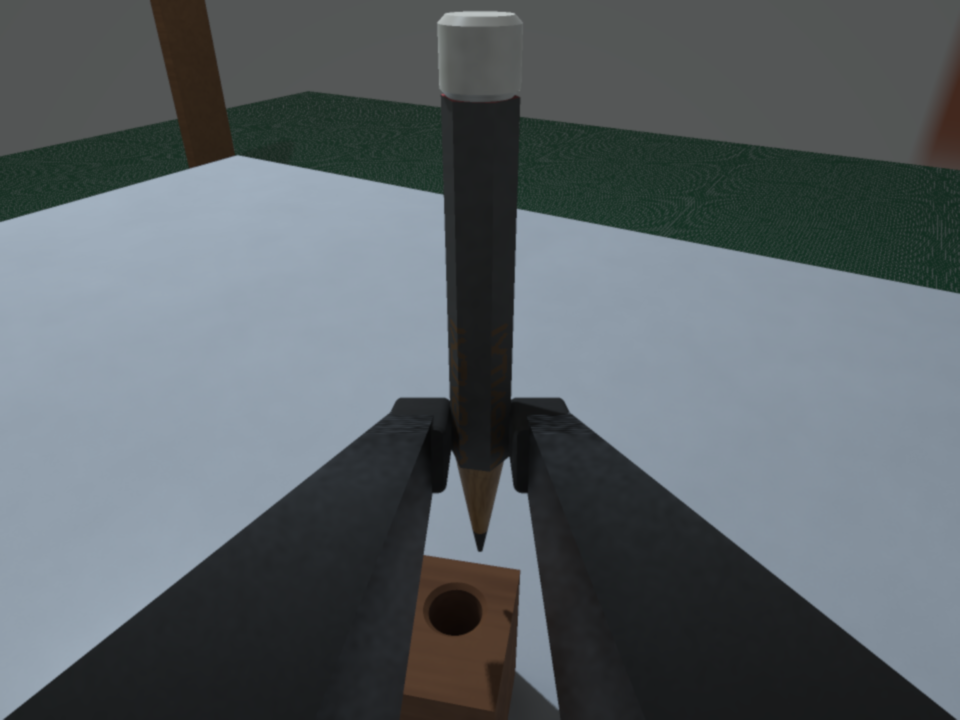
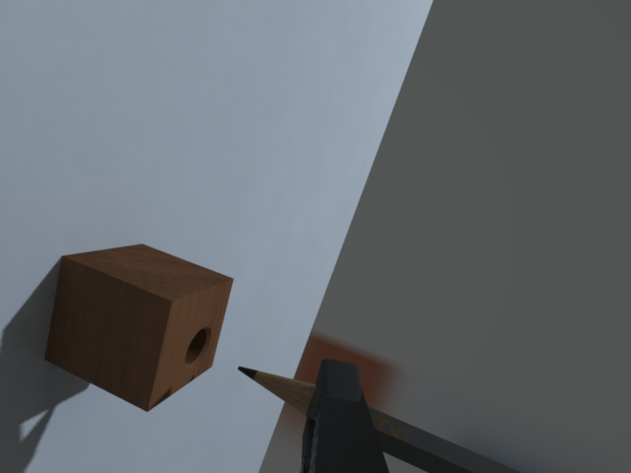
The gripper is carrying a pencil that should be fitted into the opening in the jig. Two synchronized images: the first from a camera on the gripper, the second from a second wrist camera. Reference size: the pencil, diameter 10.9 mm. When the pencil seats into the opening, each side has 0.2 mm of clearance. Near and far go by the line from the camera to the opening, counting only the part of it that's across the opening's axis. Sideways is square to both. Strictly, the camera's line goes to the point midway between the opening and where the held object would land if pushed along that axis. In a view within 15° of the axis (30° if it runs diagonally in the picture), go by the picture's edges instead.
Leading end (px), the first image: (480, 550)
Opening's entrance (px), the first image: (455, 608)
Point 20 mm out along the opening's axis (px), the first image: (453, 541)
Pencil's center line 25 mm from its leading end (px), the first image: (480, 455)
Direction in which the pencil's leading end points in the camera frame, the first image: [0.00, 0.85, 0.53]
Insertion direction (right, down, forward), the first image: [0.00, 0.85, 0.53]
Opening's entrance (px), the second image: (198, 347)
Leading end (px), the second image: (238, 367)
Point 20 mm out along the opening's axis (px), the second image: (255, 372)
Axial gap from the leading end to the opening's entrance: 12.2 mm
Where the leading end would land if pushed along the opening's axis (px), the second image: (205, 353)
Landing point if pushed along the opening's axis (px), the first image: (480, 589)
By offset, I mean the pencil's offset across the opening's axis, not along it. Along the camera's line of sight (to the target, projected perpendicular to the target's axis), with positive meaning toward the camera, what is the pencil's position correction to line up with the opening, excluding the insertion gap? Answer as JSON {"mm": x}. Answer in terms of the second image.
{"mm": 7.0}
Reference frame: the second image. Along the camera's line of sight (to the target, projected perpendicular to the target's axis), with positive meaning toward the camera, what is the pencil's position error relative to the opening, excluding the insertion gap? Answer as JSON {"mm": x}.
{"mm": -7.0}
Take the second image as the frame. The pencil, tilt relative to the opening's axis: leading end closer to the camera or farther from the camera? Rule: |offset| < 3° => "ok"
ok
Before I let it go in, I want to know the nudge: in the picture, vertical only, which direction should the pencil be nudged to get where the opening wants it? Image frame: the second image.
Up
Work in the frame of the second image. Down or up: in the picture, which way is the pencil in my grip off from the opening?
down
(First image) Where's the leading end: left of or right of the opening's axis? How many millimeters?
5.3 mm right
